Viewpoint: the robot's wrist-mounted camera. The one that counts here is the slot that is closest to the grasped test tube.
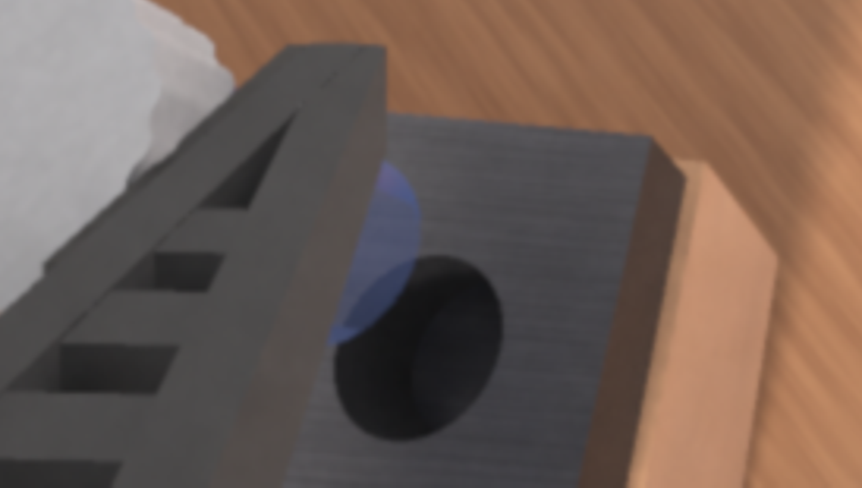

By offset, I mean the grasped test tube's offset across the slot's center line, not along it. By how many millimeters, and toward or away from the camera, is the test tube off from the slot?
3 mm away from the camera.
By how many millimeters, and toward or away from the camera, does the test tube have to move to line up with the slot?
3 mm toward the camera.
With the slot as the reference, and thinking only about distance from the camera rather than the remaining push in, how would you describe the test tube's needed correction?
Closer to the camera
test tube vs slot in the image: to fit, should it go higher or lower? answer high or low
low
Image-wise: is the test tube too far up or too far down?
Too far up
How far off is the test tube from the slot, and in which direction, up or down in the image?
5 mm up
